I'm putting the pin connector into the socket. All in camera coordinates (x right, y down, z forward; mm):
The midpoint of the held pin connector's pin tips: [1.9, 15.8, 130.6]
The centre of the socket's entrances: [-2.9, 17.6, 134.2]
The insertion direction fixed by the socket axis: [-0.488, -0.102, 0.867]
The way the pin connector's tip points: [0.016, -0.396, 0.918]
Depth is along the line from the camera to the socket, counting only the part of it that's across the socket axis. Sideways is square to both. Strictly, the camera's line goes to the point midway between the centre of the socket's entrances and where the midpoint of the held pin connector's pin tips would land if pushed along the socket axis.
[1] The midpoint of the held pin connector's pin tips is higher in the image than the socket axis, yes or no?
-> Yes
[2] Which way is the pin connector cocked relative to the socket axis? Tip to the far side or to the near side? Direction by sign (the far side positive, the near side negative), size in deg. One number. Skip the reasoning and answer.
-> +20
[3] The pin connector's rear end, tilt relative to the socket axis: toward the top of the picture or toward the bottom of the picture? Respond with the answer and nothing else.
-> Down
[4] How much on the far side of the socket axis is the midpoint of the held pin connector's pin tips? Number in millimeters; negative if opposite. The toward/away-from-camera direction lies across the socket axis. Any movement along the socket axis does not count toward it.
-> +1.3
